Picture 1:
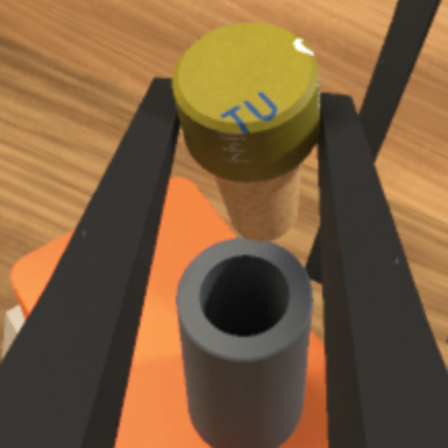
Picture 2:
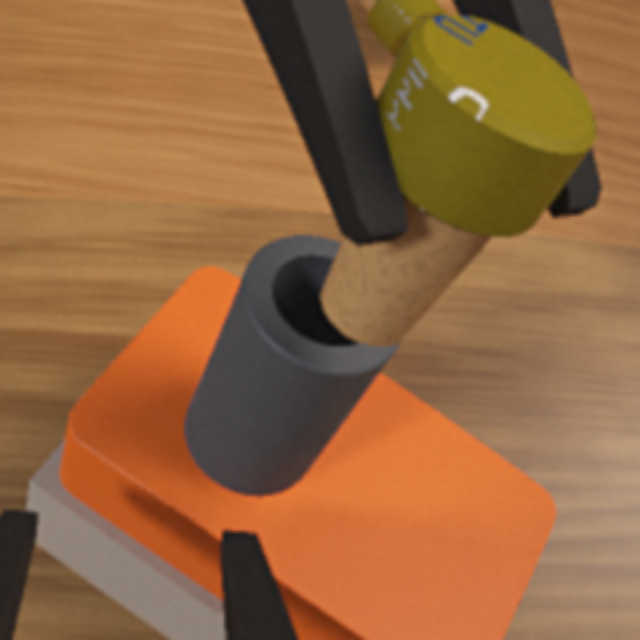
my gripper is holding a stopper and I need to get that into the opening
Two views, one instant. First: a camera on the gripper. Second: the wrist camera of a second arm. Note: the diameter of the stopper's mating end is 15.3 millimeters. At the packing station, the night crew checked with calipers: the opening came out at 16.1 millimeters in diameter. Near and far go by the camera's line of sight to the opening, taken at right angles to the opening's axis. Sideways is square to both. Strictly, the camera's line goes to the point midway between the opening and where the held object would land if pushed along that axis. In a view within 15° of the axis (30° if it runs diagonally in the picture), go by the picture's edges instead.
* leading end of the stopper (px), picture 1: [263, 211]
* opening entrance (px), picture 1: [244, 294]
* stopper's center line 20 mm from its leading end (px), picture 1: [254, 144]
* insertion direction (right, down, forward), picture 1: [-0.02, 0.74, 0.67]
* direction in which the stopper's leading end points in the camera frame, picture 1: [0.06, 0.70, 0.71]
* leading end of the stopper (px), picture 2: [365, 308]
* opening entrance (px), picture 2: [326, 299]
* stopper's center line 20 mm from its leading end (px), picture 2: [435, 197]
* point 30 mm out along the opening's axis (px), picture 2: [406, 153]
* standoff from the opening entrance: 11.8 mm
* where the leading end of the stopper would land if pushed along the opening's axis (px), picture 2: [334, 358]
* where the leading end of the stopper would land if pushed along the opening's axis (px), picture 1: [262, 249]
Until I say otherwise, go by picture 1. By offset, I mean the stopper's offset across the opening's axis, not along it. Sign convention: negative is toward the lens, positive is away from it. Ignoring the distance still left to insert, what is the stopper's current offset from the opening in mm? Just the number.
9.3
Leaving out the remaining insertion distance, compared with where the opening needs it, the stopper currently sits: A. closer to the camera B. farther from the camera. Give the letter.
B
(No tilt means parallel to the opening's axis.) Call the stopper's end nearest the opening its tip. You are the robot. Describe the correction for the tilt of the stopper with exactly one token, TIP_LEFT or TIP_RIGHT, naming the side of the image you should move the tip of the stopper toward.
TIP_LEFT
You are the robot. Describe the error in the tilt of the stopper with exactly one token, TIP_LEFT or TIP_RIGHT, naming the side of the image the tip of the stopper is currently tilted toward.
TIP_RIGHT
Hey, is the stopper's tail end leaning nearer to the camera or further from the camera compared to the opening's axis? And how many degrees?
3° nearer
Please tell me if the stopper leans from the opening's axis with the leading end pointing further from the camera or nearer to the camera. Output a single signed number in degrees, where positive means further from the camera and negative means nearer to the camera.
3
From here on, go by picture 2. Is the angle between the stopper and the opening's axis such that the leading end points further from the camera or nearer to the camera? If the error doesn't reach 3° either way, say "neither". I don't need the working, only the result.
nearer
